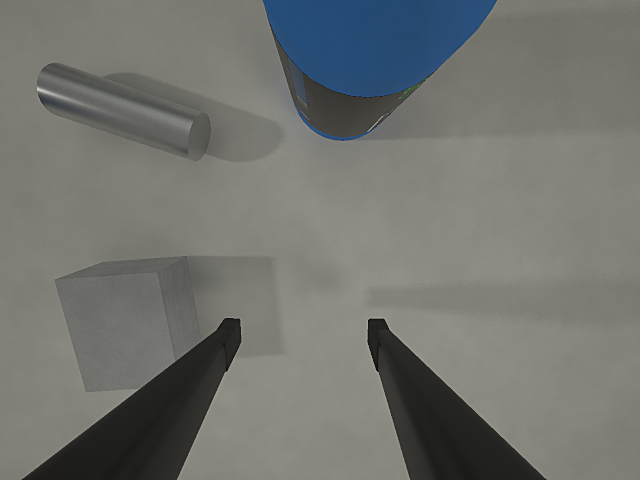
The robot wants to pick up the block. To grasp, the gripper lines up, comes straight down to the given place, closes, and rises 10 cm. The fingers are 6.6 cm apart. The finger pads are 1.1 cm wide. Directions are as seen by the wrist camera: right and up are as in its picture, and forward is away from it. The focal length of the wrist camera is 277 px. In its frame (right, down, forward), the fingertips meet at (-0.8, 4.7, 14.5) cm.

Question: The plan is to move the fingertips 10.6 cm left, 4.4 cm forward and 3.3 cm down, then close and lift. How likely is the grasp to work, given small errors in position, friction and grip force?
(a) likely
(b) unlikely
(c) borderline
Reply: a
